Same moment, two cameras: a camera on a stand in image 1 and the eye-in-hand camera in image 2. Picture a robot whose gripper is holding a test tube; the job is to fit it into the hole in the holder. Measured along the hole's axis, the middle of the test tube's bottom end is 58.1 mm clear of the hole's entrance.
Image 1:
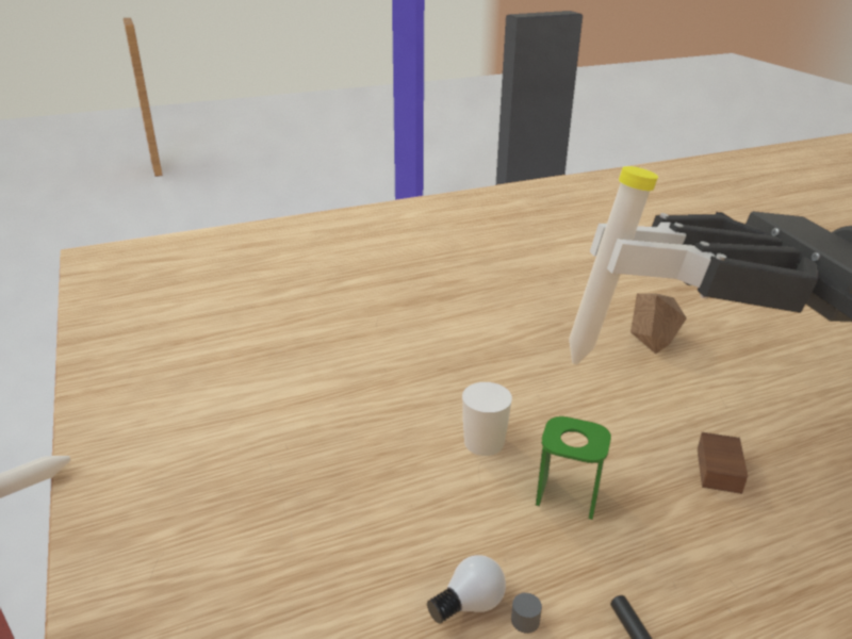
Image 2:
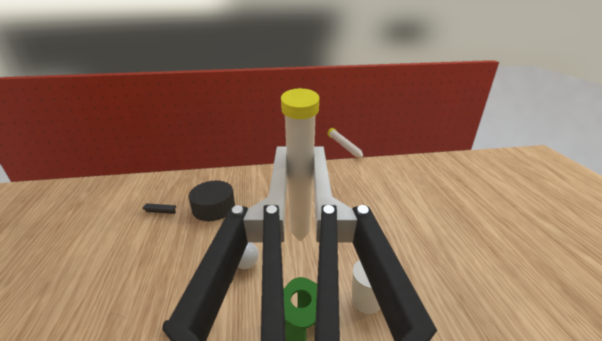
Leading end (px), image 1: [575, 362]
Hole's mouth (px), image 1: [574, 437]
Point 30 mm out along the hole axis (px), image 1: [580, 399]
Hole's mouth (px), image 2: [301, 298]
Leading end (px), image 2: [300, 239]
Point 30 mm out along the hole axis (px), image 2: [301, 273]
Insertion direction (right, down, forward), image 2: [0.00, 0.86, 0.51]
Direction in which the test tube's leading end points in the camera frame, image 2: [0.00, 0.75, 0.67]
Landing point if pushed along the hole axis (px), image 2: [300, 290]
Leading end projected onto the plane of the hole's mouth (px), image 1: [564, 440]
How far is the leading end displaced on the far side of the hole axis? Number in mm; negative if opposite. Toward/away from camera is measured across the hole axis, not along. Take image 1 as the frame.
-4.0
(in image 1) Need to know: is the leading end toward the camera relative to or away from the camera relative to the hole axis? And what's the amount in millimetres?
Toward, 4.0 mm
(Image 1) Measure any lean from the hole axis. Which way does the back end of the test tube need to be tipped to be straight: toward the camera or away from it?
The back end needs to be tipped toward the camera.
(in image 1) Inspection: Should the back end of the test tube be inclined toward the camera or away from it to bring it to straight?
The back end should be inclined 6° toward the camera.
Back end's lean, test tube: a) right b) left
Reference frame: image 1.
a
